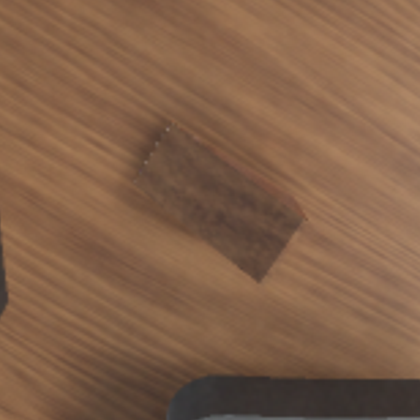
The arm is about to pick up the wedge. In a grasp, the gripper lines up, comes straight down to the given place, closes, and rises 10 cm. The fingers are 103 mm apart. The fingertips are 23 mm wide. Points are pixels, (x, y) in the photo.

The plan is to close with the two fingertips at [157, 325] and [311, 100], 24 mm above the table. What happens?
It's held firmly, and lifts cleanly.
